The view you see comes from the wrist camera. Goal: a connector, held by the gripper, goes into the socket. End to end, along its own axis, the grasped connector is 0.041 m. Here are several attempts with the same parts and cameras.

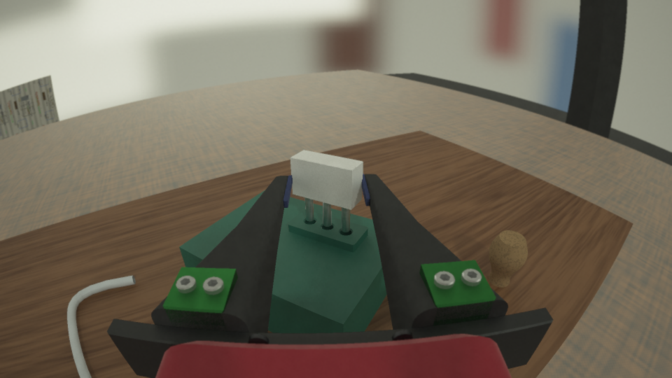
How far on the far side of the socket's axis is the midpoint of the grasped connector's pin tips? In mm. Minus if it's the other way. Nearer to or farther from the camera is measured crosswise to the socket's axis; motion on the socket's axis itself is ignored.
0.3
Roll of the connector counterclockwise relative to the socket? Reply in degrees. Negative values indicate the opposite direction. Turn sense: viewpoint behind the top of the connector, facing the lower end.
0
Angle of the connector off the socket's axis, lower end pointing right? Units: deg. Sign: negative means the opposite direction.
0
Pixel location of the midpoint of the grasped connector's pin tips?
(327, 224)
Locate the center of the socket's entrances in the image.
(327, 225)

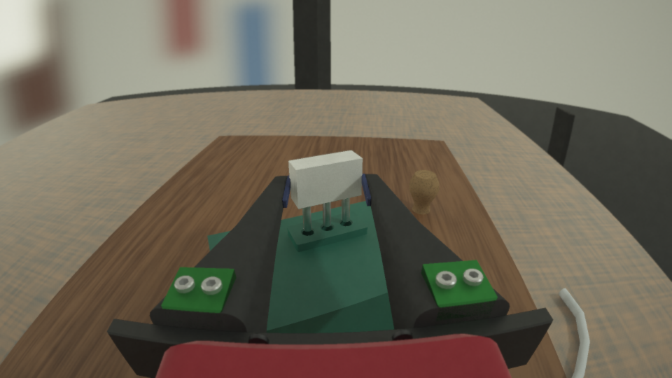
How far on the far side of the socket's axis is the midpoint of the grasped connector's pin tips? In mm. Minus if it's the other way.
0.3
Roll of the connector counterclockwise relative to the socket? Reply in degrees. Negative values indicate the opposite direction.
0
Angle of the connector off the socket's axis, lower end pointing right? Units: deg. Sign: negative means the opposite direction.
0
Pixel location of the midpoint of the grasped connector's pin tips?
(327, 224)
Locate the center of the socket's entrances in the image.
(327, 226)

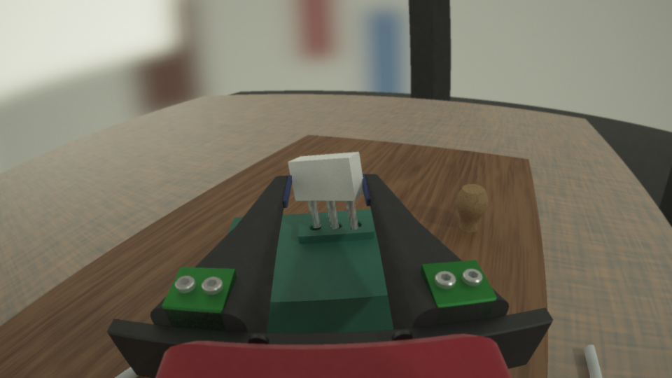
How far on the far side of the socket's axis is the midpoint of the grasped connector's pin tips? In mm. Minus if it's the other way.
-7.6
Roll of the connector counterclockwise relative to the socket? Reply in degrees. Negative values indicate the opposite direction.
-28
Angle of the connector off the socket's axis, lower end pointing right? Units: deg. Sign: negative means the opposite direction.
6
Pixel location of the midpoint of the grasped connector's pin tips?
(335, 227)
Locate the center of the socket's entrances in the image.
(335, 225)

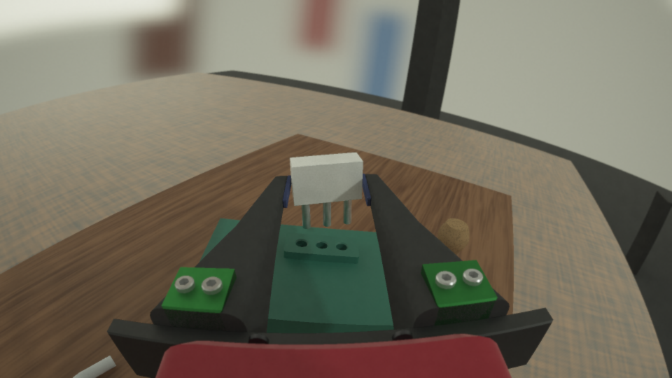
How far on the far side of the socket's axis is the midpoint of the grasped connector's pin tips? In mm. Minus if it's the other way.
2.3
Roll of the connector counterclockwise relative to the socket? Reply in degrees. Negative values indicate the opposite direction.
9
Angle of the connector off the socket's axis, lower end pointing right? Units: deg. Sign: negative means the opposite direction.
7
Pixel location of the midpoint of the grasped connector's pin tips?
(327, 224)
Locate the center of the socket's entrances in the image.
(321, 244)

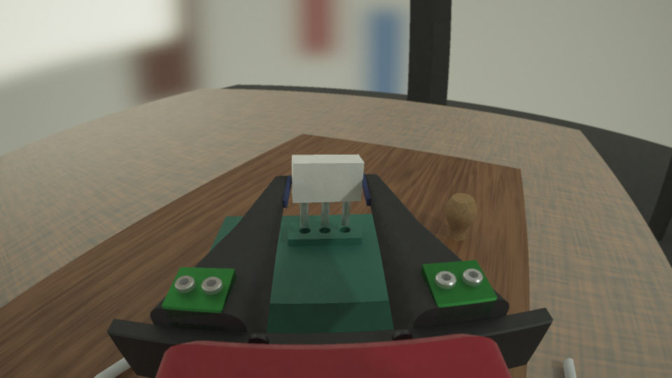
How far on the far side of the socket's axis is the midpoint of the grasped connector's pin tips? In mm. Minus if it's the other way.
-5.0
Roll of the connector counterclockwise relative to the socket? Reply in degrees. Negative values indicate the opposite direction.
7
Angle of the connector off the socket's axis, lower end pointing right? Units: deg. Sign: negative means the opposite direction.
-3
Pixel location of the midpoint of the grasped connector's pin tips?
(324, 225)
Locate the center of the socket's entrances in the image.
(324, 229)

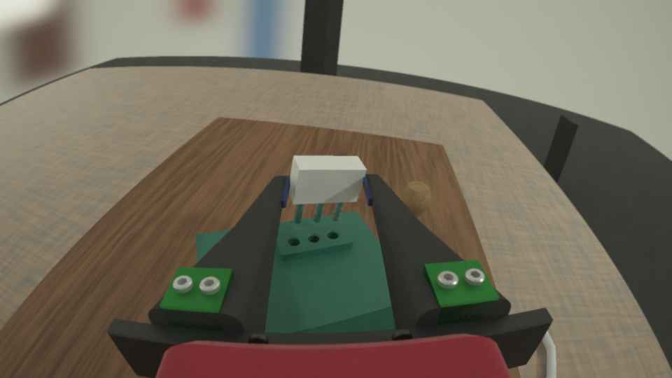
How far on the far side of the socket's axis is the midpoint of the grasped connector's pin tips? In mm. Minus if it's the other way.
7.4
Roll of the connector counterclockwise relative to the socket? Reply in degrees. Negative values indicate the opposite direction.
-3
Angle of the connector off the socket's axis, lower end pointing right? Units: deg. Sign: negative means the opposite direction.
-7
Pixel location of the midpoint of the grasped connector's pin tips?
(316, 219)
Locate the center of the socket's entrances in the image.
(313, 238)

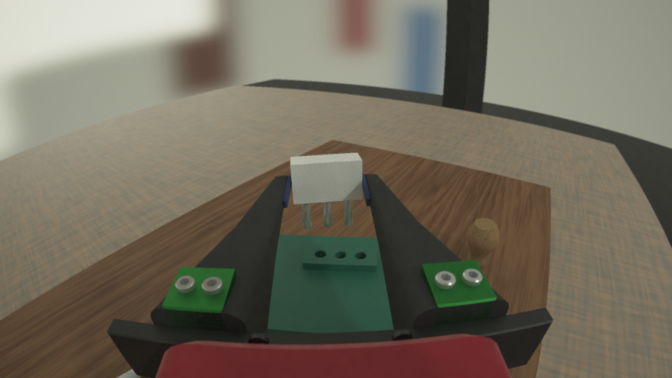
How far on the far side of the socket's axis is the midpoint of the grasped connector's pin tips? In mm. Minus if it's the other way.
3.2
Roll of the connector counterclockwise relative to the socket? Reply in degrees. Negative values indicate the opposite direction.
11
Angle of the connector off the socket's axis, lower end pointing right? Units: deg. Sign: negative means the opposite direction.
1
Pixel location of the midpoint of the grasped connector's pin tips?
(328, 225)
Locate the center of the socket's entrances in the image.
(340, 254)

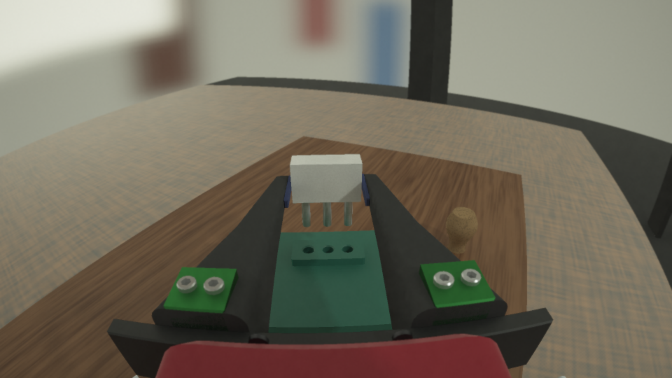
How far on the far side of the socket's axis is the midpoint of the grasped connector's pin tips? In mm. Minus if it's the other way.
0.0
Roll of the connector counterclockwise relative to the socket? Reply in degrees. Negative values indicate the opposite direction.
0
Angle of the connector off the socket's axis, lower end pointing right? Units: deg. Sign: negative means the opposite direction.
0
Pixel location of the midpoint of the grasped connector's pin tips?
(327, 224)
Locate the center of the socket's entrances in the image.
(328, 249)
